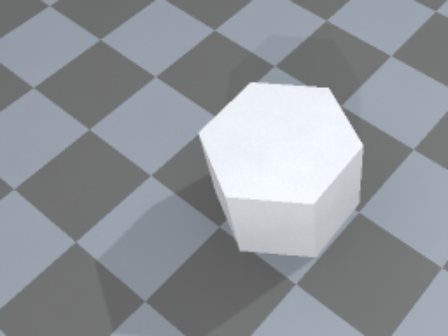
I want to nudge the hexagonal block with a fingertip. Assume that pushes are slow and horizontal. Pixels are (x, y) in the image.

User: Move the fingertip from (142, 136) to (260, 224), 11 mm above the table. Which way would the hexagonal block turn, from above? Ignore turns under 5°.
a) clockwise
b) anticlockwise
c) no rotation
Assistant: b
